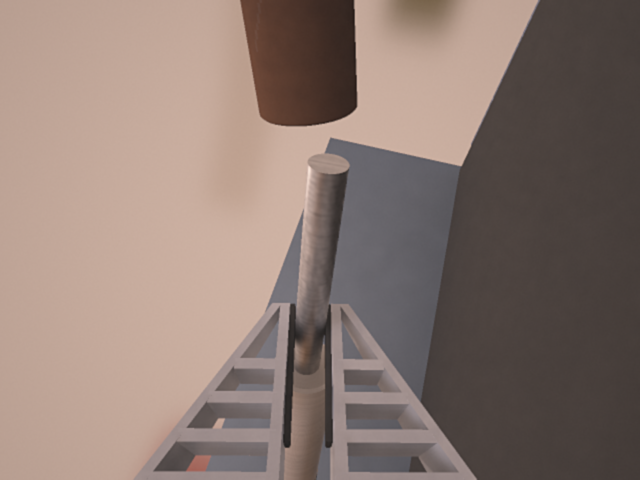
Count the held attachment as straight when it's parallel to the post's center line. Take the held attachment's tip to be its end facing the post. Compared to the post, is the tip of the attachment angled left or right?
Right.

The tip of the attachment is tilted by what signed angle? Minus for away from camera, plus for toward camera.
+4°

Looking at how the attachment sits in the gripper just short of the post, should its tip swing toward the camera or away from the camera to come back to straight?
Its tip should swing 4° away from the camera.

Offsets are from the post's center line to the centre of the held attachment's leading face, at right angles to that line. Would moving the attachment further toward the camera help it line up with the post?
No

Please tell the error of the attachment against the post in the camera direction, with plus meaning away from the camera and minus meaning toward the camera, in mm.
-2.0 mm

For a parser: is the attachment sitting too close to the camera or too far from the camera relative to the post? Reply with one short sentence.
It is too close to the camera.

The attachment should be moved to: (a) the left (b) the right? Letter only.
b

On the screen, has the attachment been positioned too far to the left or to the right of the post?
It has been positioned too far to the left.

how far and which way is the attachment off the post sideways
3.0 mm left
